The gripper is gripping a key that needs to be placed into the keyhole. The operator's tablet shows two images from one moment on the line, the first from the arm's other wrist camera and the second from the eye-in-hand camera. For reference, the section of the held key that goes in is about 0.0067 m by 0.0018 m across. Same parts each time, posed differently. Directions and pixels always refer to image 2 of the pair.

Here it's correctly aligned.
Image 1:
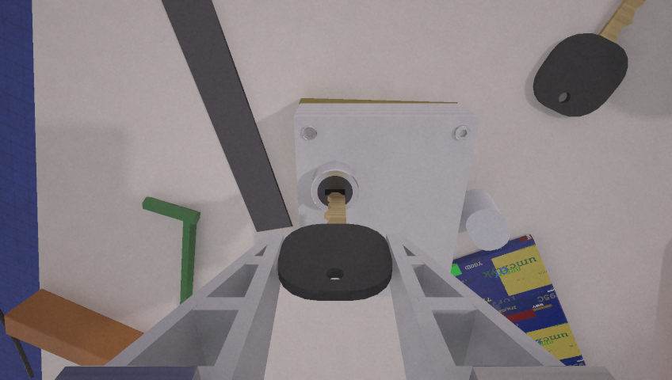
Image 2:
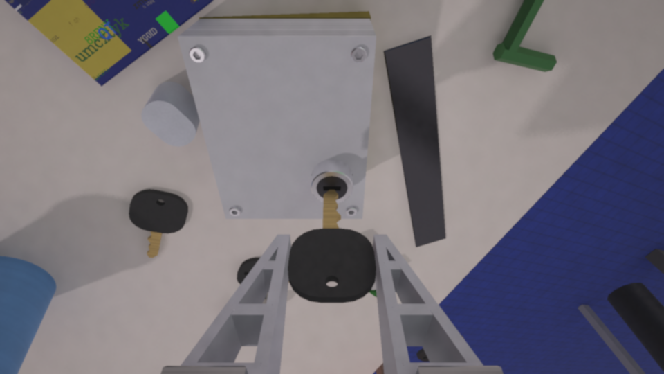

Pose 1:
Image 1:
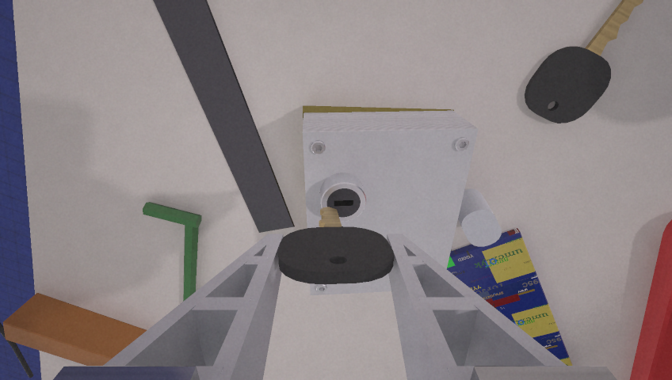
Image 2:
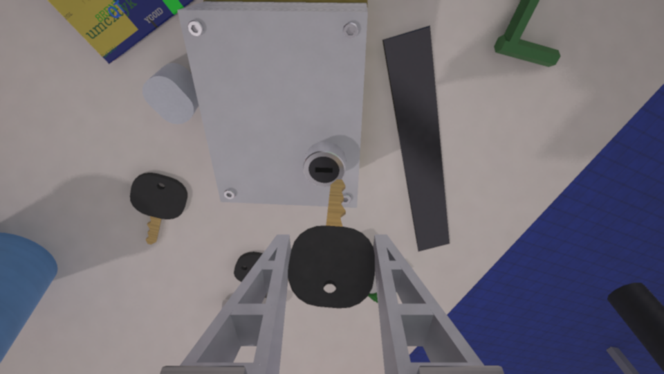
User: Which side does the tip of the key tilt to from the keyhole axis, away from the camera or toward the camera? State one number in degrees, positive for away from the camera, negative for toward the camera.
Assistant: -15.7
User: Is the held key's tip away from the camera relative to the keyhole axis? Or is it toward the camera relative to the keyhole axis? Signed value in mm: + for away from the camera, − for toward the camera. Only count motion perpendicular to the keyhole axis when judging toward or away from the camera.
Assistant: 0
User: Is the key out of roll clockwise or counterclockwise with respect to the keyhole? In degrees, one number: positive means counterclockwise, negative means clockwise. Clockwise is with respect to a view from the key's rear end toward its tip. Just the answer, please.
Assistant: -1.4
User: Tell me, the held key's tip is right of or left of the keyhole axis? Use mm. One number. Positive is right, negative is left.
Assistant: 7
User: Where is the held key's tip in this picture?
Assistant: (339, 180)

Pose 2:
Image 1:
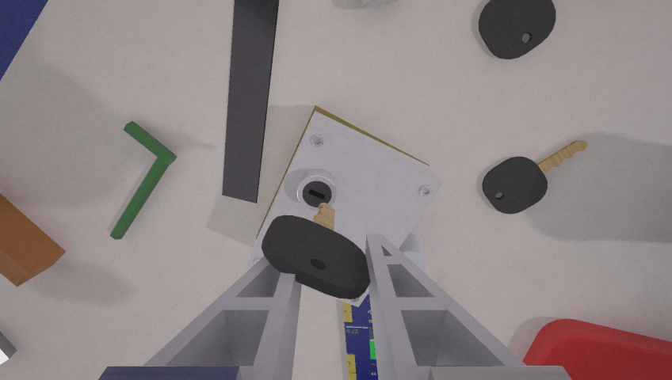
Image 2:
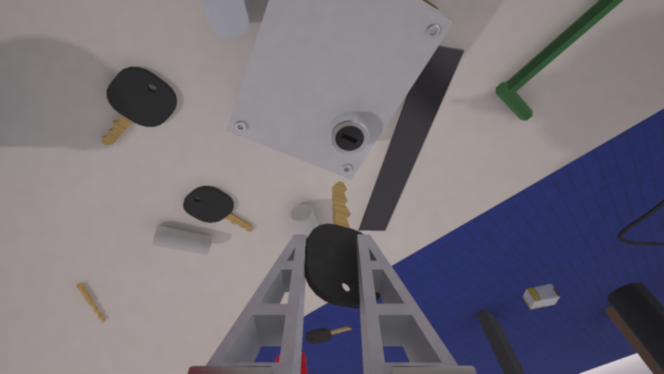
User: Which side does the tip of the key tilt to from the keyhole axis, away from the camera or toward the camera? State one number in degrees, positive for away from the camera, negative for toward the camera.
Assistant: -8.9
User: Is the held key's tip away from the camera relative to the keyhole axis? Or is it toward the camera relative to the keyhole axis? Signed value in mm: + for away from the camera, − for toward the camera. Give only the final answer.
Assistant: 6
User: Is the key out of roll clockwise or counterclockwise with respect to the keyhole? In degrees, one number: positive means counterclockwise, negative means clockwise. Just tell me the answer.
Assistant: 0.6
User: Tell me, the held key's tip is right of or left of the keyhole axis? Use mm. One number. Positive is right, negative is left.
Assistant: -5
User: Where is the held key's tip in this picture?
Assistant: (340, 183)

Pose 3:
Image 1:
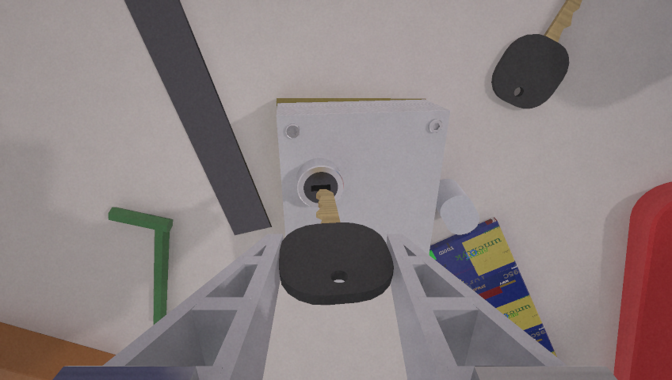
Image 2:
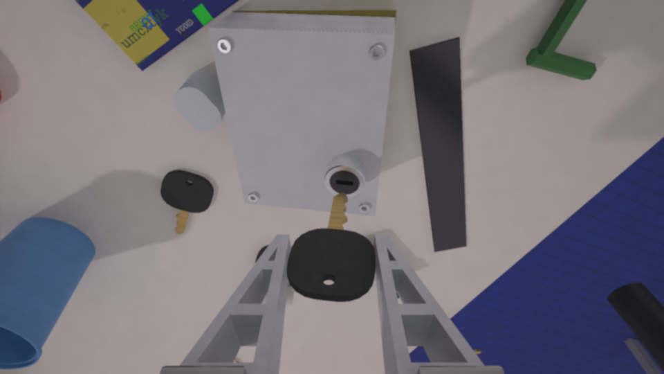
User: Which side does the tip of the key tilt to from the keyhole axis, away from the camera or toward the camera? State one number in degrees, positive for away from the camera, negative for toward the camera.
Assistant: 3.1
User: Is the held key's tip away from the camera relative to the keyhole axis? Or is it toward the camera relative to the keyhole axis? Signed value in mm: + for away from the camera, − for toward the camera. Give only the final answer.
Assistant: 1
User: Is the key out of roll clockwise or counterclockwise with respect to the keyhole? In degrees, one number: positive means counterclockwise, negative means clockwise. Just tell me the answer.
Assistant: -0.3
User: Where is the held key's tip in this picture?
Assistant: (342, 194)
